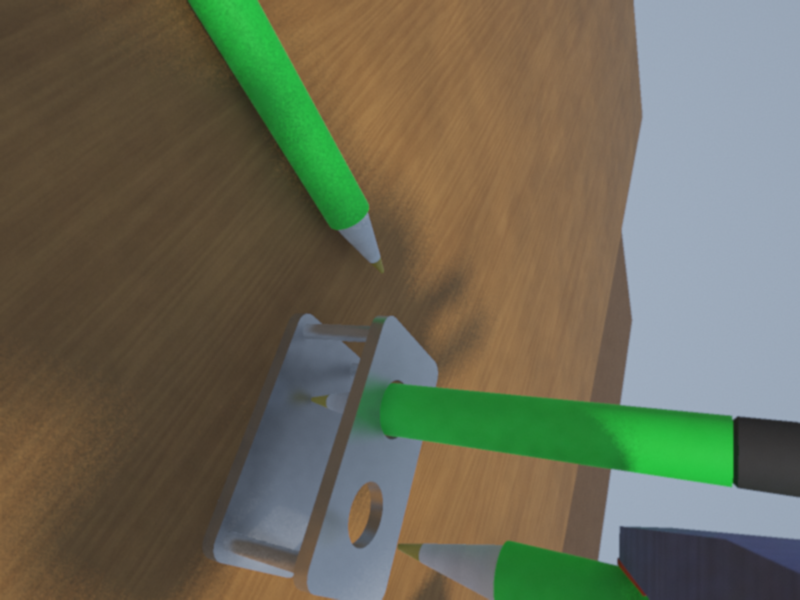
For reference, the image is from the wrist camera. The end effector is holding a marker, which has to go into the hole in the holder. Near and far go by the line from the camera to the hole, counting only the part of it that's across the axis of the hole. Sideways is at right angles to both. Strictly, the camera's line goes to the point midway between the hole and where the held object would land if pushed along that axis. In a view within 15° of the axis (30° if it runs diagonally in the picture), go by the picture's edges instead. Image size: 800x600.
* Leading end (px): (398, 546)
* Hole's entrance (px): (366, 514)
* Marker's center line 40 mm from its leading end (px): (548, 586)
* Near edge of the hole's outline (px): (350, 509)
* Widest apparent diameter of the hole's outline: 68 px
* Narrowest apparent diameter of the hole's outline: 32 px
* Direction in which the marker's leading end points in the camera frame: [-0.87, -0.01, 0.49]
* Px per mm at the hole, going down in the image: 3.9
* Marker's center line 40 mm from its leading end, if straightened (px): (548, 586)
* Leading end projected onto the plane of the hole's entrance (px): (368, 538)
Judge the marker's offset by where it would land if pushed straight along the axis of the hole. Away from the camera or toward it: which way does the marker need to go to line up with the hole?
toward
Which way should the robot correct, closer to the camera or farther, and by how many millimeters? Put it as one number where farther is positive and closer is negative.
-4.1 mm
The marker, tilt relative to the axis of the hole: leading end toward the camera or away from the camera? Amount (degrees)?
0°
